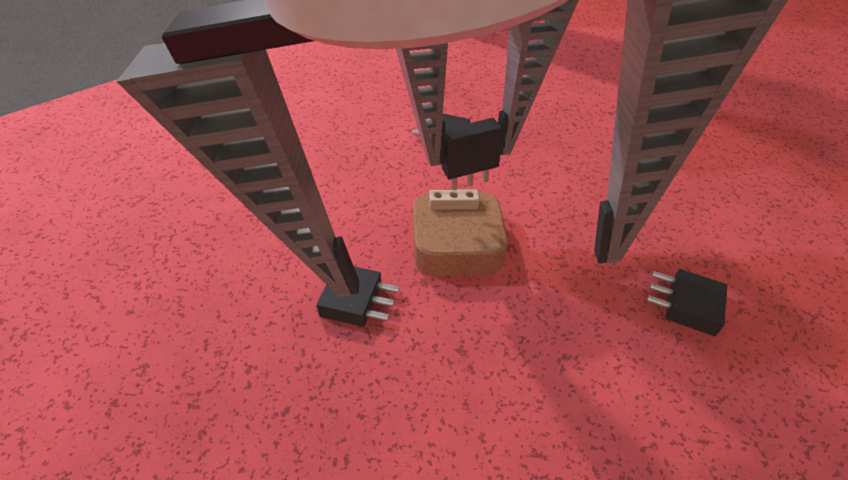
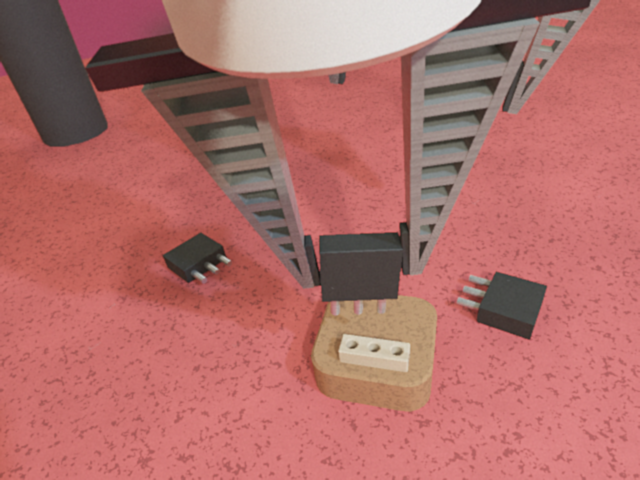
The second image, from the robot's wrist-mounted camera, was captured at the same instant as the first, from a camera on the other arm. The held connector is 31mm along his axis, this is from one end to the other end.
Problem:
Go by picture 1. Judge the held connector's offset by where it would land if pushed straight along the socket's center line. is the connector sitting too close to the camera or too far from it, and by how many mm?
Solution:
too close to the camera, 5 mm

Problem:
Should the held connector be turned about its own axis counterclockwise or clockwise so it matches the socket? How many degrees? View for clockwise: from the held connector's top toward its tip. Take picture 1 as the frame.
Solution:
16 deg clockwise

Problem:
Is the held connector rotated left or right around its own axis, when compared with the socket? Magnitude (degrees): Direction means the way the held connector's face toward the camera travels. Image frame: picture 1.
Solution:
16 deg right

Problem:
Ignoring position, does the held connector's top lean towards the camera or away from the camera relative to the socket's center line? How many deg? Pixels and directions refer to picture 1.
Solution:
1 deg towards

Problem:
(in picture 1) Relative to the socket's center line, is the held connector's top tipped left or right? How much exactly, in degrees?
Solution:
4 deg left

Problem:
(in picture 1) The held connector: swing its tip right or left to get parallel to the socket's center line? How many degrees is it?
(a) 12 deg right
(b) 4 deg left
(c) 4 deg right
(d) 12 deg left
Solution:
b
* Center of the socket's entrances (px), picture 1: (454, 194)
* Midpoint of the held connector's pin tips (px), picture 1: (469, 184)
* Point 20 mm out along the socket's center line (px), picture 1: (456, 162)
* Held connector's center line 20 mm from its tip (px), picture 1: (470, 149)
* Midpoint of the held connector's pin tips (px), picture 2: (358, 311)
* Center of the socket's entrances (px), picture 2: (374, 346)
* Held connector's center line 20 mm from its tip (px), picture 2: (359, 268)
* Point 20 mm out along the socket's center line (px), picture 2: (372, 307)
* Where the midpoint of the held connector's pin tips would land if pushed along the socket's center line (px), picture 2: (359, 332)
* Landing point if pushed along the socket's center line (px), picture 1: (468, 201)

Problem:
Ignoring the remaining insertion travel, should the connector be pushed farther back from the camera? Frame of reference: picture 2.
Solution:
No.

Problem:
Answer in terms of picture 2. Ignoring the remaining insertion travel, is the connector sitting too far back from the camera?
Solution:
Yes.
